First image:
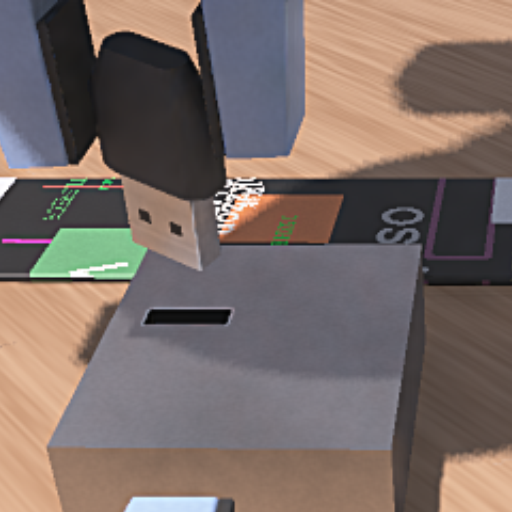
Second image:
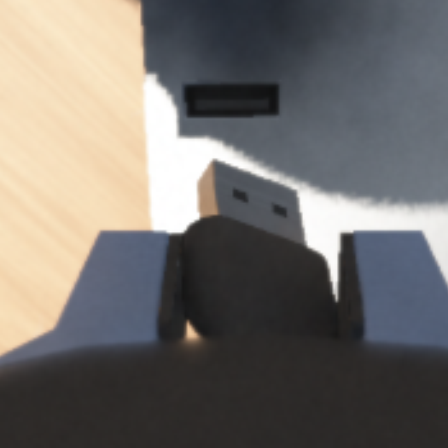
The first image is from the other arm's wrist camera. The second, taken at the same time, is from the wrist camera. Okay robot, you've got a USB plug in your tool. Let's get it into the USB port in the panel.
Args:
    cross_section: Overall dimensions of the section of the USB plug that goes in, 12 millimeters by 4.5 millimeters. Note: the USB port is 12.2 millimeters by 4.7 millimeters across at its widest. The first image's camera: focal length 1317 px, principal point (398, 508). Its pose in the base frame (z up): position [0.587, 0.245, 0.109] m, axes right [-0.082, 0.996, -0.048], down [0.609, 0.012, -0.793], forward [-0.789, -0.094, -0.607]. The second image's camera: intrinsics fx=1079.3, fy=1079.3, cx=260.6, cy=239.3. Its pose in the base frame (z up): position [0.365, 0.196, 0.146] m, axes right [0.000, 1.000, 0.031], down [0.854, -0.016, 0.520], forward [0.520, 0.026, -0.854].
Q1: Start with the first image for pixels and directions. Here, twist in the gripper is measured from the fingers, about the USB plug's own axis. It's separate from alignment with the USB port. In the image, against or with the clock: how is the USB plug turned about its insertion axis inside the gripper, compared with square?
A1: with the clock
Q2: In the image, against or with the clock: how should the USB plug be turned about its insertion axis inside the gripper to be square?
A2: against the clock
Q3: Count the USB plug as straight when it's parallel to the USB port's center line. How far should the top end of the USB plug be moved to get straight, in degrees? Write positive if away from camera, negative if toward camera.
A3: +11°
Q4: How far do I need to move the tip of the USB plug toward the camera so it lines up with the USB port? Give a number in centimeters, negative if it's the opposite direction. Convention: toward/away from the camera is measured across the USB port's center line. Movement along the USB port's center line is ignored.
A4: -0.56
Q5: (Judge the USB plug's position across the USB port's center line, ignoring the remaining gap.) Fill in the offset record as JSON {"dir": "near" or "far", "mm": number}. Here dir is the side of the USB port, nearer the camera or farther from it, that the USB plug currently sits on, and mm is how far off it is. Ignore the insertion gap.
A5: {"dir": "near", "mm": 5.6}
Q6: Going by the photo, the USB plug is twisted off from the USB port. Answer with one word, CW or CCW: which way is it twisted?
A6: CW
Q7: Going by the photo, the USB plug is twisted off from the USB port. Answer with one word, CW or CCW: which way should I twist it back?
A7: CCW
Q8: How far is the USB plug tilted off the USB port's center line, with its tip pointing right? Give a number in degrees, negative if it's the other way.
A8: 0
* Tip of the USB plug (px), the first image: (177, 249)
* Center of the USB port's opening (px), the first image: (187, 317)
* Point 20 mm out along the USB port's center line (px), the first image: (166, 186)
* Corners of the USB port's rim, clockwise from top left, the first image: (150, 309), (232, 309), (226, 325), (142, 325)
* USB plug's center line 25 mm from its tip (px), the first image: (150, 80)
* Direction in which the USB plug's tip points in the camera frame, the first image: [0.00, 0.67, 0.75]
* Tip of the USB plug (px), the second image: (247, 186)
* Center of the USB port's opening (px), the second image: (232, 100)
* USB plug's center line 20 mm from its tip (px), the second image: (261, 302)
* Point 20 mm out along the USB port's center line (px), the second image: (233, 172)
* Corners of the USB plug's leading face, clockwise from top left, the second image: (212, 155), (298, 189), (280, 214), (194, 182)
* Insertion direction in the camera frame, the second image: [-0.03, -0.52, 0.85]
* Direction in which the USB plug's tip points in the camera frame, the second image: [-0.09, -0.67, 0.74]
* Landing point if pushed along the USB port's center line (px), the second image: (245, 137)
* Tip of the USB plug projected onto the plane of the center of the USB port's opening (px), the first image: (191, 336)
